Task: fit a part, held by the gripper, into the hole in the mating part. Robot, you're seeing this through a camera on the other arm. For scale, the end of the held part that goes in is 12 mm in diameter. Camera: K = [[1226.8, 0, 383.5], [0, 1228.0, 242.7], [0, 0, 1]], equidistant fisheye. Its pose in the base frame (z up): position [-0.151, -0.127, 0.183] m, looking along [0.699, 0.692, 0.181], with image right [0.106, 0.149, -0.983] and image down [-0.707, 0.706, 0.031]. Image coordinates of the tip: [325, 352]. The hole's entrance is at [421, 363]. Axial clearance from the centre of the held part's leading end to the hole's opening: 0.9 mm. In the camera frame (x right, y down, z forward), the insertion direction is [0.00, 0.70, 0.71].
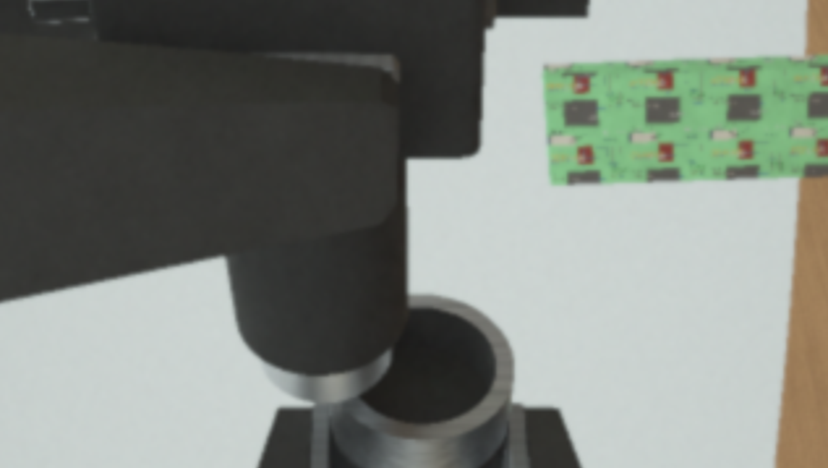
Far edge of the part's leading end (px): [327, 305]
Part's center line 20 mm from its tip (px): [311, 189]
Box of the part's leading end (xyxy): [262, 305, 388, 402]
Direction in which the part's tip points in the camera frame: [0.02, 0.70, 0.71]
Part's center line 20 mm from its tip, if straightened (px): [317, 189]
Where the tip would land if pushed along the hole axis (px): [326, 359]
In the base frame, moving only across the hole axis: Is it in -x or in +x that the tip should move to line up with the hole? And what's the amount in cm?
0.05 cm +x
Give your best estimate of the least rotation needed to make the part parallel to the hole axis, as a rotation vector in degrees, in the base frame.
[1, 0, 0]
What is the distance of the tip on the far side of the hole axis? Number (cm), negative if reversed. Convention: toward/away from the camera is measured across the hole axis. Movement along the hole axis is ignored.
0.05
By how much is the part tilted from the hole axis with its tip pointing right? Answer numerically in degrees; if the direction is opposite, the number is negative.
1
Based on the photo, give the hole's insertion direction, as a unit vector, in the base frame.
[0.00, 0.99, 0.15]
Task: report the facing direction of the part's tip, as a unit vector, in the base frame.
[0.00, 0.99, 0.13]
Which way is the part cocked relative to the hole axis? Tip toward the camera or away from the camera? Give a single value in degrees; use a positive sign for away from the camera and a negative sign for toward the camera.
0
